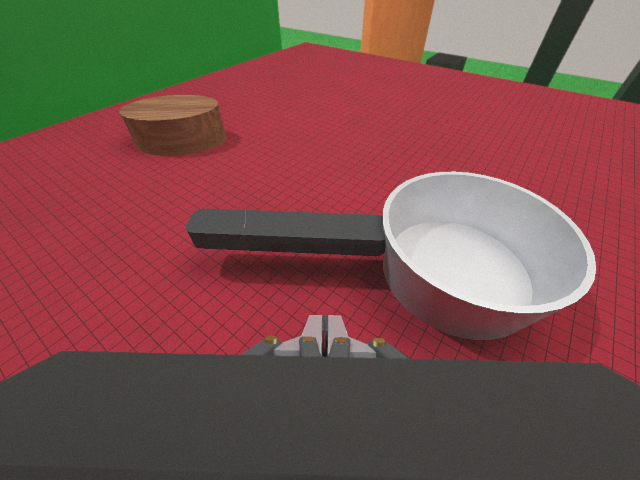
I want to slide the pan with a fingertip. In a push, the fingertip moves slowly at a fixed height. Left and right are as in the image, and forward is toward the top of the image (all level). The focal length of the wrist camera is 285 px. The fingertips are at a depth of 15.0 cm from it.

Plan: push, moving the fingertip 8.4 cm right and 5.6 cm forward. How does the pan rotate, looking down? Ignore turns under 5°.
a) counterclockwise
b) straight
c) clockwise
b
